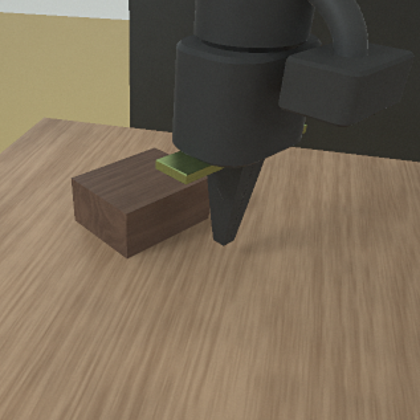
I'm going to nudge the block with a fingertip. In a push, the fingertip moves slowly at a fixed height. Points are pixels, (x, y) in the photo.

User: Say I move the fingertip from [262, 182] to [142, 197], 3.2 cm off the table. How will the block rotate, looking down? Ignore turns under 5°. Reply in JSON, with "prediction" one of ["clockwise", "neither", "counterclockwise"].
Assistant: {"prediction": "clockwise"}
